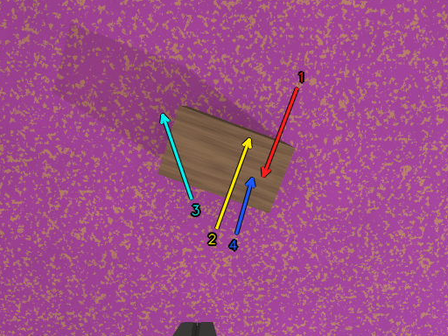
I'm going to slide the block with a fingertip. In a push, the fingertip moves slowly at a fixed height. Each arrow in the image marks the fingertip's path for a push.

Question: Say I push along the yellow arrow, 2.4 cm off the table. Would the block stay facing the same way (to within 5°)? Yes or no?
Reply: No
